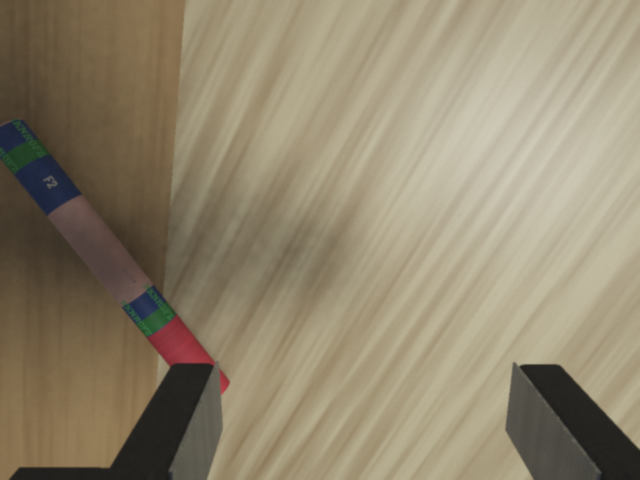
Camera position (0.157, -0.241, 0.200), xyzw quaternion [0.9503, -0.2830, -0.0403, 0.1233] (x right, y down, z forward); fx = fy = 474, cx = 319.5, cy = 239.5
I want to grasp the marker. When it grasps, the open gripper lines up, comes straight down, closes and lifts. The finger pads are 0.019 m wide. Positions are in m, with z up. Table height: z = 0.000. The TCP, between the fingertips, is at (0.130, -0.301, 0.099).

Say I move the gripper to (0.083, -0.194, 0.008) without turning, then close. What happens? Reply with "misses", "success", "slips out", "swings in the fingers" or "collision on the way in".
collision on the way in

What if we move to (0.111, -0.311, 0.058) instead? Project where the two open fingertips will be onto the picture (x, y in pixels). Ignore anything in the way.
(219, 374) and (426, 375)

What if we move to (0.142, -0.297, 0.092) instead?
(256, 343) and (533, 344)
